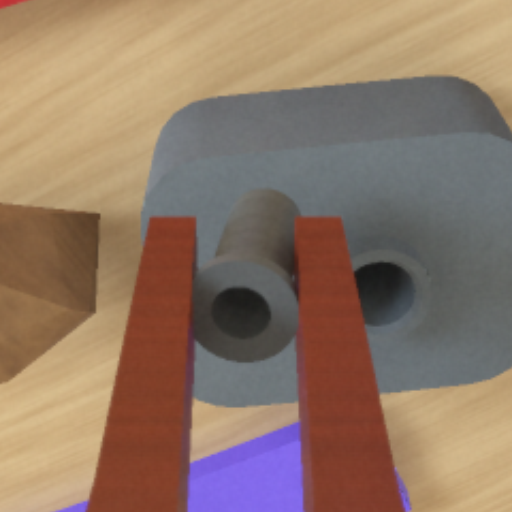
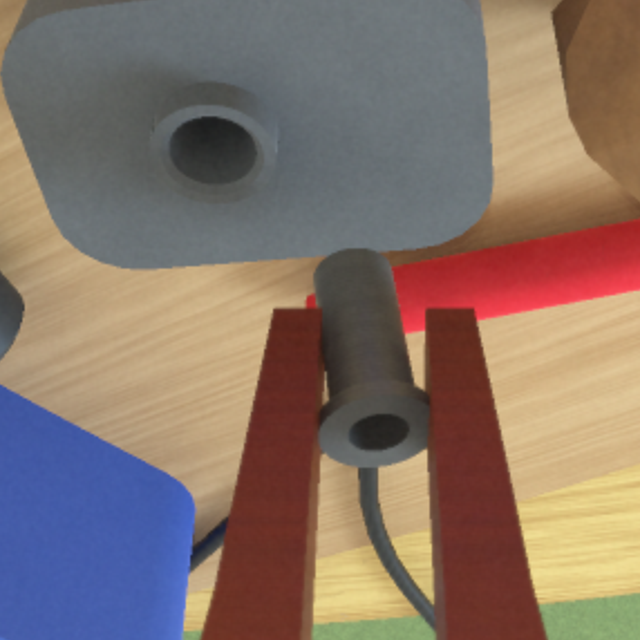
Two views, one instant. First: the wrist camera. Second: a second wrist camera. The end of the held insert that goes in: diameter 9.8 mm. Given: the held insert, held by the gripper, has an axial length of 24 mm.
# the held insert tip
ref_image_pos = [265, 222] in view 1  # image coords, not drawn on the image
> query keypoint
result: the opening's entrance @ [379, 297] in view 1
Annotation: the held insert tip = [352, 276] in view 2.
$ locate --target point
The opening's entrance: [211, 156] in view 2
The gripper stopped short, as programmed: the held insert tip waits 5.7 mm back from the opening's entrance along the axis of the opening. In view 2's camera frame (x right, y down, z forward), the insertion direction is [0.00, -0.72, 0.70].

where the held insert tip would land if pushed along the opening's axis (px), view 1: [264, 204]
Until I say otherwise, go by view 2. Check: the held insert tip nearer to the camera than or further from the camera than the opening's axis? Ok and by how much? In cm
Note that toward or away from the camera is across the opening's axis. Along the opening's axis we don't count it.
further, 1.3 cm
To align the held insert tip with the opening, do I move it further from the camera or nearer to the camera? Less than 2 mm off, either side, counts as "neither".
nearer
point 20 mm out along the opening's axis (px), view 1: [396, 374]
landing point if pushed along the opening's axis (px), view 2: [353, 244]
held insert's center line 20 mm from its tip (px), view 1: [245, 296]
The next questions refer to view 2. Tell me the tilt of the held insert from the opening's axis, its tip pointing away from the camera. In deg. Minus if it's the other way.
1
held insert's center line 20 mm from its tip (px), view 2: [374, 404]
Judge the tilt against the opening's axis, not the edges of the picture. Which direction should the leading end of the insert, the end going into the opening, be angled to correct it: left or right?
right
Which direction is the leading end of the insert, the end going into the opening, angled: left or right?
left
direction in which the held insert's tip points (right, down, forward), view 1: [0.13, -0.39, 0.91]
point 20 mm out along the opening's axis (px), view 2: [192, 277]
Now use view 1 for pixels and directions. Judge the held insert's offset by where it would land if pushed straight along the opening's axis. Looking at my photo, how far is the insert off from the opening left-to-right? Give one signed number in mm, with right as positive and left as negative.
-14 mm
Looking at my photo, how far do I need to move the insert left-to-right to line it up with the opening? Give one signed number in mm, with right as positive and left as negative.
+14 mm
